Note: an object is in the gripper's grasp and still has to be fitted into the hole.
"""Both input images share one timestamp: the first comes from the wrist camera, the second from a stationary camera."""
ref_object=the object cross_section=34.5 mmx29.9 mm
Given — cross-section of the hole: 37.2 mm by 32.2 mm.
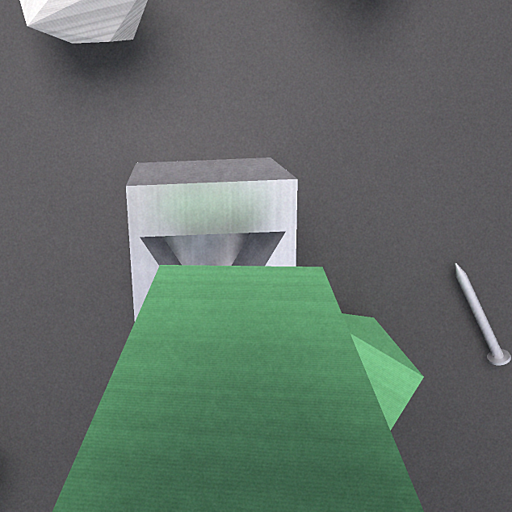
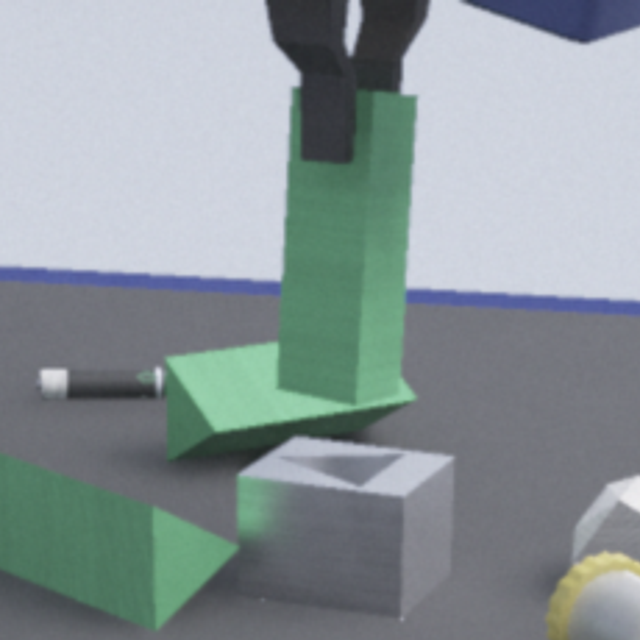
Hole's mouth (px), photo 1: (213, 273)
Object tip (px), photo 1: (239, 308)
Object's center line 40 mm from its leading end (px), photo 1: (237, 438)
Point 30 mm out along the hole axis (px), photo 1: (225, 331)
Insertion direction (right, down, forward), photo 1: [0.00, -0.24, 0.97]
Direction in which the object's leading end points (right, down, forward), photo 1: [0.14, -0.25, 0.96]
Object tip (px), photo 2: (343, 397)
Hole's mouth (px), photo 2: (347, 465)
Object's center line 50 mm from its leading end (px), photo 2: (354, 208)
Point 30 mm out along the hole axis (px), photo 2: (349, 358)
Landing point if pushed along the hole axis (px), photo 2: (342, 469)
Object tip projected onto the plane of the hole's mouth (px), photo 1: (229, 272)
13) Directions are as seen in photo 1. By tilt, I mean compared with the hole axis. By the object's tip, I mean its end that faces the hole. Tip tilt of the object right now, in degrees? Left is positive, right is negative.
-7.7°
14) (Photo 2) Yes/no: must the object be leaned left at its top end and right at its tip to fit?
yes
